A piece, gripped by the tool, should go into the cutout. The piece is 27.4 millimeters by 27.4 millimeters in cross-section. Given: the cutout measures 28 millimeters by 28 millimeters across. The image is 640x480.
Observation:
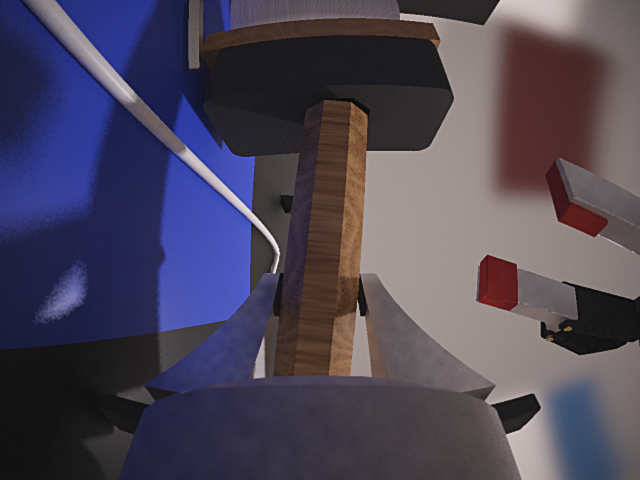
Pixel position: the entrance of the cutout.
[339, 117]
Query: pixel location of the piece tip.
[336, 119]
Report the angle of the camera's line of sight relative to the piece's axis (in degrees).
53
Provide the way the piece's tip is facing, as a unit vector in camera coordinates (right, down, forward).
[0.10, -0.97, 0.22]
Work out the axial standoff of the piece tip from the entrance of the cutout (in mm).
3
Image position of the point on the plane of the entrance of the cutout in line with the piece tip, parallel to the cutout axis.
[336, 114]
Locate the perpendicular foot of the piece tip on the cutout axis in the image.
[339, 122]
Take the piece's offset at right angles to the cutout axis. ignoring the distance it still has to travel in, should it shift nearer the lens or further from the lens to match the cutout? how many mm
further from the lens, 2 mm
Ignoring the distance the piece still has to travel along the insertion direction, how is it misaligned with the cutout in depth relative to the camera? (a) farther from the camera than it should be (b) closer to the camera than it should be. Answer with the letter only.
b
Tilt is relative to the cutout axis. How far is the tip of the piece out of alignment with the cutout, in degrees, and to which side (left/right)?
7 degrees, right
